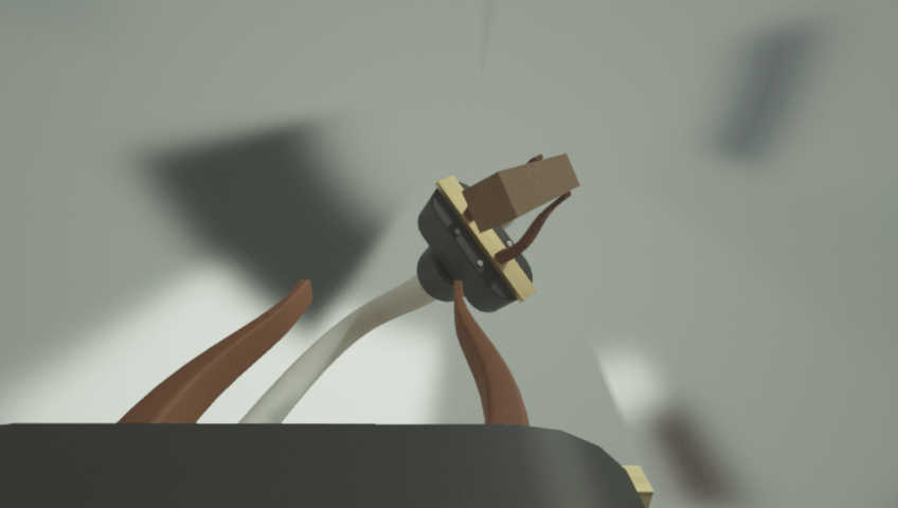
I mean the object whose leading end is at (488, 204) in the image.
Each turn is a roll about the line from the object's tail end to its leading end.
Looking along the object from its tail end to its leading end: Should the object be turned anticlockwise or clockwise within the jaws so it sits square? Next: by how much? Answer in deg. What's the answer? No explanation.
clockwise, 14°
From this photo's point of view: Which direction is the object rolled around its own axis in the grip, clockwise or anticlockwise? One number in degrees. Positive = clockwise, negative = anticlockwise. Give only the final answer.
14
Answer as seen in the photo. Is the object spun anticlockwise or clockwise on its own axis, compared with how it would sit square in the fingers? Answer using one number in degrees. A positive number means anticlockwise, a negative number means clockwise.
-14
